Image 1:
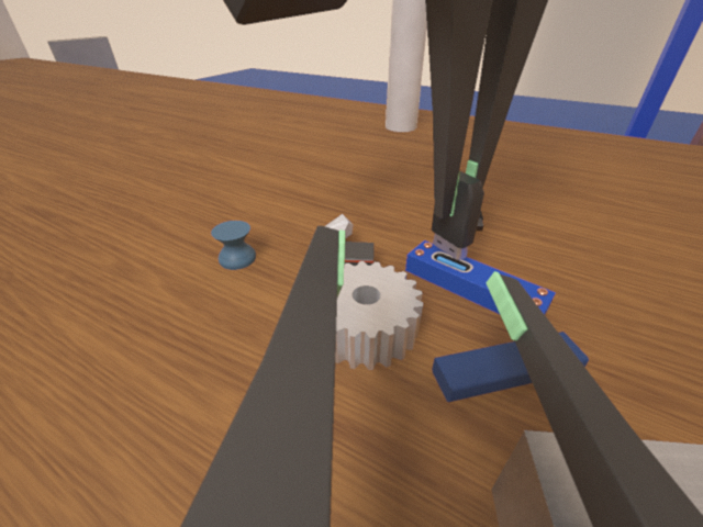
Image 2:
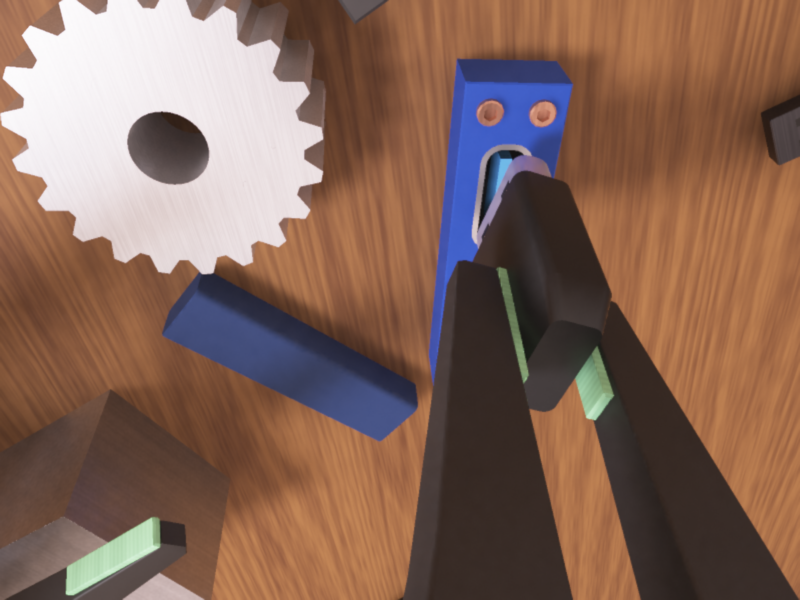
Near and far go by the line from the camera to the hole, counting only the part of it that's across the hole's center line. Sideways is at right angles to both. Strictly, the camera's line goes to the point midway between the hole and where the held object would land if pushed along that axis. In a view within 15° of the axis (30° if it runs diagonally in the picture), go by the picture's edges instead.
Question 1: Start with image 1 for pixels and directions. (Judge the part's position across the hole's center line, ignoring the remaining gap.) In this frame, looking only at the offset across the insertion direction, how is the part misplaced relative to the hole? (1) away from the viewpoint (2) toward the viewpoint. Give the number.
1
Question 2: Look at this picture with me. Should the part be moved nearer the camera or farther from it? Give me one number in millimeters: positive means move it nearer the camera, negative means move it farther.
+1 mm
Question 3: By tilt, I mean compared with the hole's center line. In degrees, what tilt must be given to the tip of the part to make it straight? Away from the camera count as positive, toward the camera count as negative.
-3°
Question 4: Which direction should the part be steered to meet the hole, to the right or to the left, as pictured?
It should be steered to the right.
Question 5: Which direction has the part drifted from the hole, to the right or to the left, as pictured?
It has drifted to the left.
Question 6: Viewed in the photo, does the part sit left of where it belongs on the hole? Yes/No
Yes
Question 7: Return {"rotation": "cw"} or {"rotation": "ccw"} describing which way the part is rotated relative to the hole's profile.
{"rotation": "cw"}
